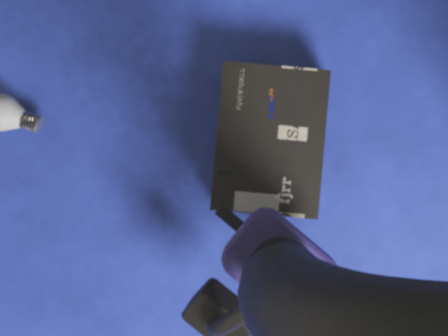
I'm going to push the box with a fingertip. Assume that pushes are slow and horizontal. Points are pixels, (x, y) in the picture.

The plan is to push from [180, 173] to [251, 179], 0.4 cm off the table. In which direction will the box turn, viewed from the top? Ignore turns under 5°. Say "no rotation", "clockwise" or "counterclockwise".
counterclockwise

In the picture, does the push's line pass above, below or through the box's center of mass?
Below it

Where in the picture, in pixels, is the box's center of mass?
[270, 140]
